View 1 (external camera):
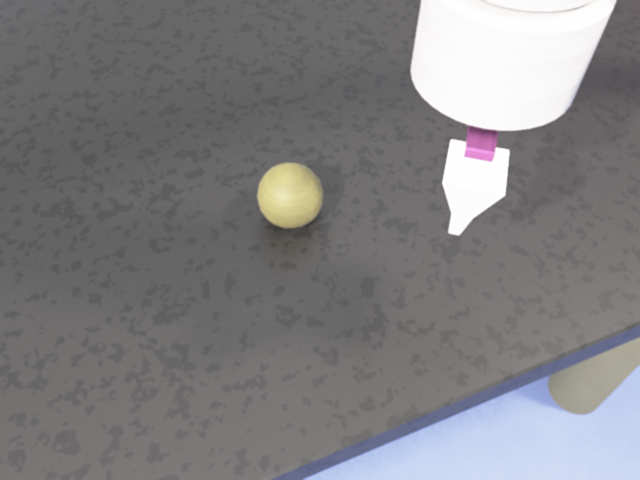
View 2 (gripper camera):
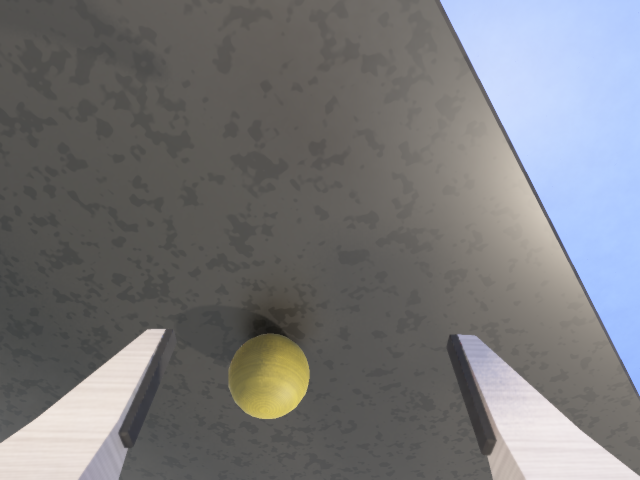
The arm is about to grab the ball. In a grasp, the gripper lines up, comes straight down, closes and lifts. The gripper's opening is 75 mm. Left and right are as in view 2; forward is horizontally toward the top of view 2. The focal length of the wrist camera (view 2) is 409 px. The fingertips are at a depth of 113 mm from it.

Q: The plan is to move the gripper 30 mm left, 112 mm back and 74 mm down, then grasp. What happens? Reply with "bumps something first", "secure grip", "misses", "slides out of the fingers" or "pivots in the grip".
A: secure grip

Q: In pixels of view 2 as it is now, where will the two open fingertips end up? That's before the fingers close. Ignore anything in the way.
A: (200, 382) and (330, 385)
